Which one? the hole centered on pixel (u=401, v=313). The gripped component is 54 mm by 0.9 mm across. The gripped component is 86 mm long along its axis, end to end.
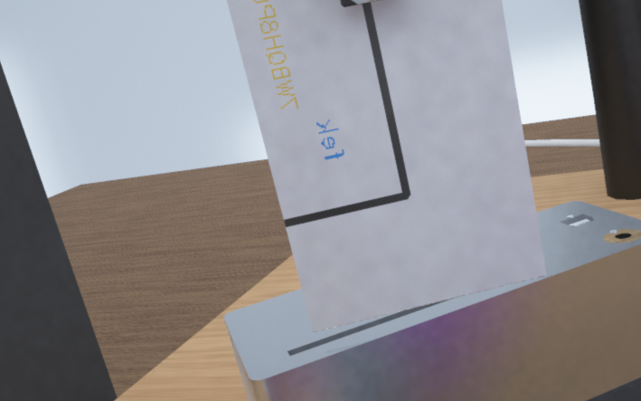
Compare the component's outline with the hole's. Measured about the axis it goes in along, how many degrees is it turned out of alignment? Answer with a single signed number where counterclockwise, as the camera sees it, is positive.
-14.0 degrees

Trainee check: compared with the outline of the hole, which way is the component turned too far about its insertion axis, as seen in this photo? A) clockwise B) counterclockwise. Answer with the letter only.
A

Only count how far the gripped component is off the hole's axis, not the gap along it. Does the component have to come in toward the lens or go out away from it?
out

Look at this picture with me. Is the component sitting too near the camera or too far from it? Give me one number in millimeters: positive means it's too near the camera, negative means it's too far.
+10.2 mm

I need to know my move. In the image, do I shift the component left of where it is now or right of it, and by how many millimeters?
Left of it, 7.2 mm

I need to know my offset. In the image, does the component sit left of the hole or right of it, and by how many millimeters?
Right of it, 7.2 mm
